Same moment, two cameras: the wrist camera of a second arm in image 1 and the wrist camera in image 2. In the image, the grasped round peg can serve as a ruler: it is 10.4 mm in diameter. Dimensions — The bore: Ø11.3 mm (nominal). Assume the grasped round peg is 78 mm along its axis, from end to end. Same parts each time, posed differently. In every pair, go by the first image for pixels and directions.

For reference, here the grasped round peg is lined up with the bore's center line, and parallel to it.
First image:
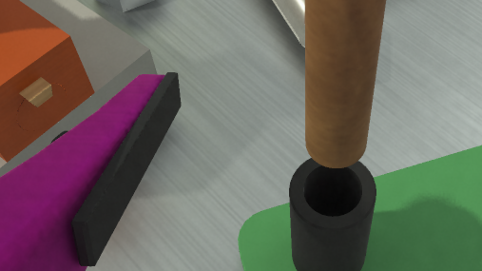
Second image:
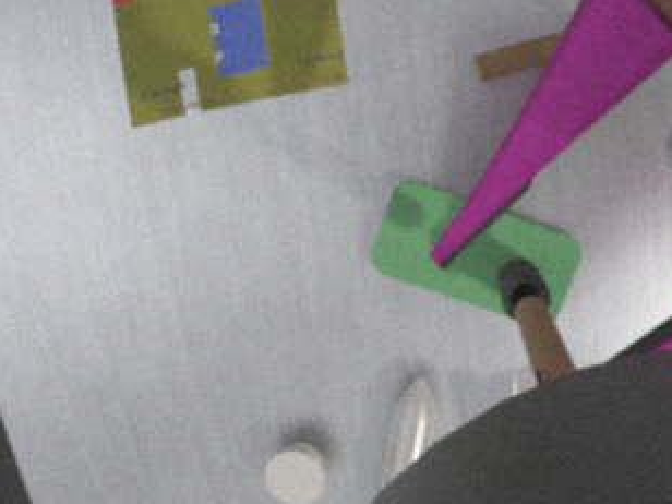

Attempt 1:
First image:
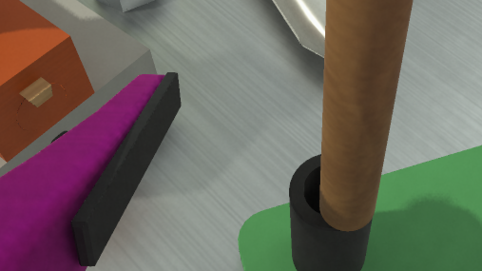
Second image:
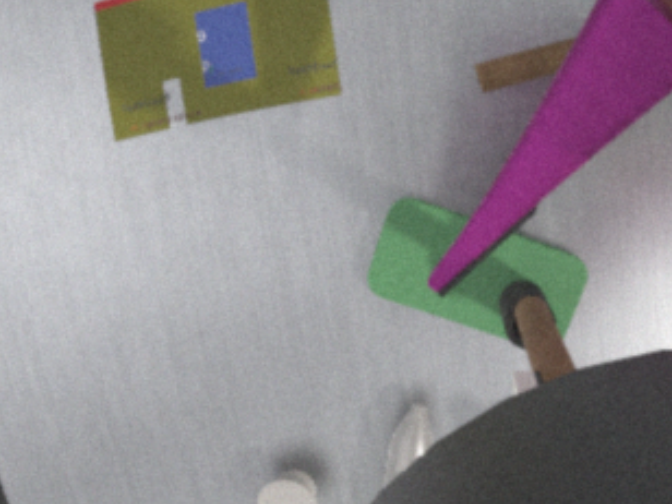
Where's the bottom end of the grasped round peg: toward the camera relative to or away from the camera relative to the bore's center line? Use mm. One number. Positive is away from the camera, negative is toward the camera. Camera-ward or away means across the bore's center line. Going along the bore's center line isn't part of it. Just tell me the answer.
-3.3
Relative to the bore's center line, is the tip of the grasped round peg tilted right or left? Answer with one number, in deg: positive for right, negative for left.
0

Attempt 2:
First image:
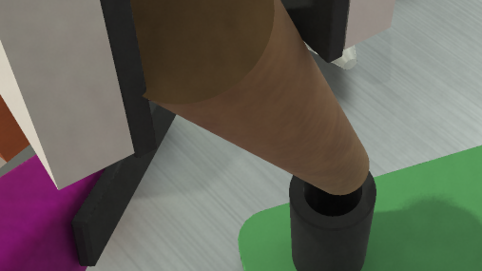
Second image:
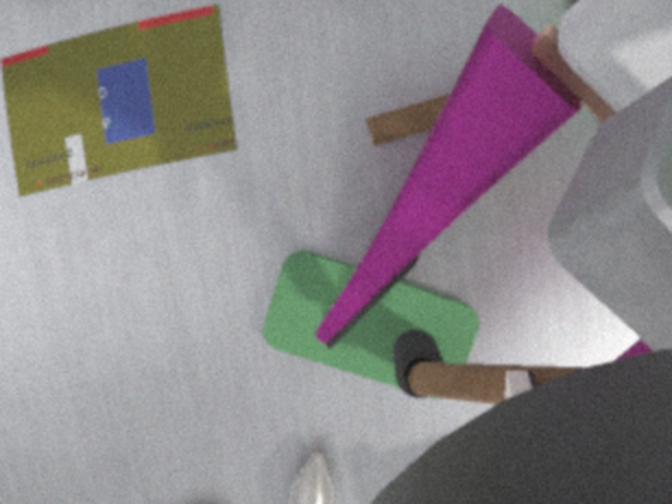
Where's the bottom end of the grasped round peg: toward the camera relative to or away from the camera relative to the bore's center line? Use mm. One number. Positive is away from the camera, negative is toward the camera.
-1.4
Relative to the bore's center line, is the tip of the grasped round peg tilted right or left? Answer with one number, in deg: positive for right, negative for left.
7

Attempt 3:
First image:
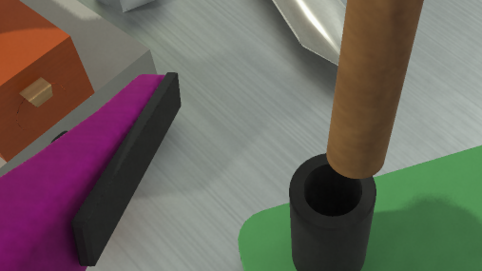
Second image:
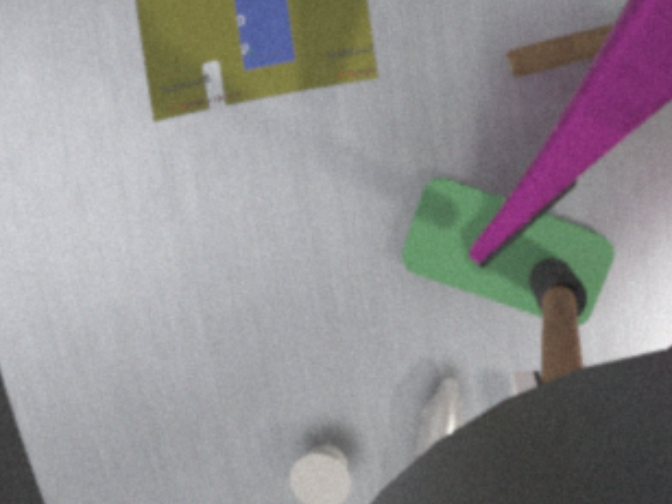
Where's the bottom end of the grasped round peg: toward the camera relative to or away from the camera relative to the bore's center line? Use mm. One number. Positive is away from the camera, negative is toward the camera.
0.6
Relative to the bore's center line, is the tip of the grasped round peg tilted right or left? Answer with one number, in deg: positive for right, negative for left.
-3

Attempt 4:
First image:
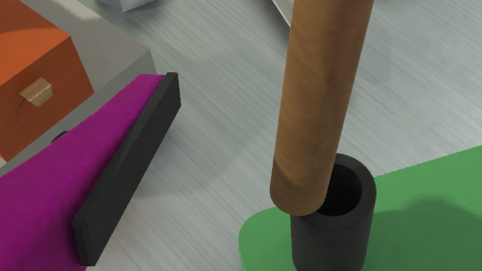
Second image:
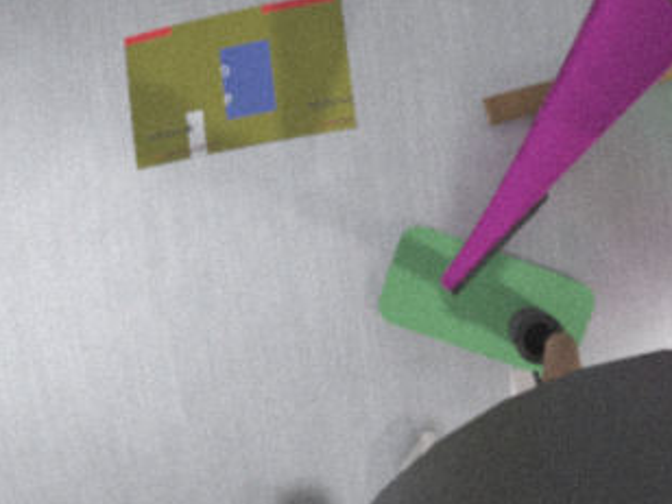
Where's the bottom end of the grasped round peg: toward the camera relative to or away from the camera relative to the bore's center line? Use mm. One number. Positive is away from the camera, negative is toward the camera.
-2.0
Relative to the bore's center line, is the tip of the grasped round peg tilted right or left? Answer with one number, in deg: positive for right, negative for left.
-6
